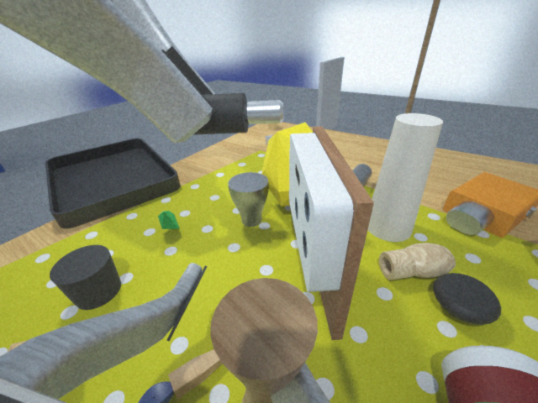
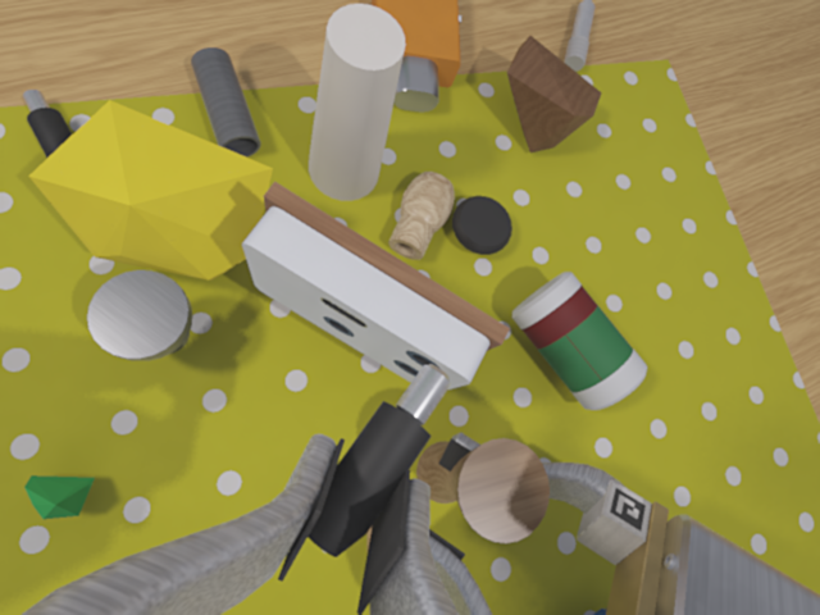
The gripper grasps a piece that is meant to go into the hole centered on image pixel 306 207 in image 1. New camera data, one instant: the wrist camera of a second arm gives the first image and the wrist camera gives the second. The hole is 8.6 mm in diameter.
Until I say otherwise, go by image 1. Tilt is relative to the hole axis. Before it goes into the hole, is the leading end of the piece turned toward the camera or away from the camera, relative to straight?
toward

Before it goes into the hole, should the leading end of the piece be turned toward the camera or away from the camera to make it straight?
away

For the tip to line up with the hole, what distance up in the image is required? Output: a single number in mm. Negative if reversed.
-39

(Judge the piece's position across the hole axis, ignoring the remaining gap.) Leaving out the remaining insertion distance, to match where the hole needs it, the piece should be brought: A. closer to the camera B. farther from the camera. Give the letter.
B

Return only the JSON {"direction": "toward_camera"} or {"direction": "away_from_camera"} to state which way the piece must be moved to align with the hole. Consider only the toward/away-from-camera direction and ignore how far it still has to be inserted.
{"direction": "away_from_camera"}
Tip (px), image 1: (283, 111)
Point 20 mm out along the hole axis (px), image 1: (262, 209)
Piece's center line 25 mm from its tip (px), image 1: (216, 114)
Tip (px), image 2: (439, 371)
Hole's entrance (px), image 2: (423, 361)
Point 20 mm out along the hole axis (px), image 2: (394, 414)
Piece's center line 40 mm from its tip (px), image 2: (338, 517)
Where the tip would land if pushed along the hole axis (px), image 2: (458, 336)
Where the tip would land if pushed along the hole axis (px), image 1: (311, 110)
